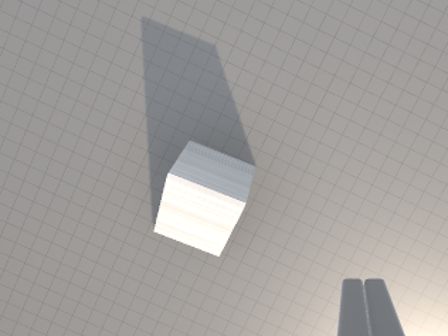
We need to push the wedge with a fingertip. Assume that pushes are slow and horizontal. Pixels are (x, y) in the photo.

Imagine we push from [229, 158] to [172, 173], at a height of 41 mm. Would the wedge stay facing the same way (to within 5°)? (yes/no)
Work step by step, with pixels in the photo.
In the photo, it goes mostly left.
The center of mass is at [204, 197]. Projected to the push's height, it's at [195, 217].
The push's line passes above the center of mass.
Pushing left, above the center of mass, turns it counterclockwise.
Answer: no
